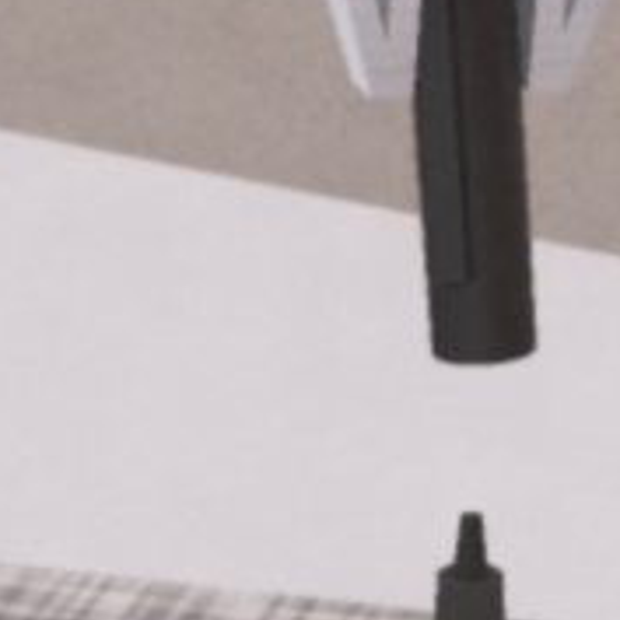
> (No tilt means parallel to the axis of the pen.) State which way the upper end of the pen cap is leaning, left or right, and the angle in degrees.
Left, 5 degrees
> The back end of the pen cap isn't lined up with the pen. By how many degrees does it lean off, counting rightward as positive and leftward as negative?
-5°
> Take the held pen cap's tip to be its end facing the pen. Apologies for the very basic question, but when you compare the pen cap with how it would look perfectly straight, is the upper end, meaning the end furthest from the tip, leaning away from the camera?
Yes
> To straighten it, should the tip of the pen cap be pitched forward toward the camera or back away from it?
The tip should be pitched back away from the camera.
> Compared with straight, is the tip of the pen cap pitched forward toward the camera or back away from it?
The tip is pitched forward toward the camera.
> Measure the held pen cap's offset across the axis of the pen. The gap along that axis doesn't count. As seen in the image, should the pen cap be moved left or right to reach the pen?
Left
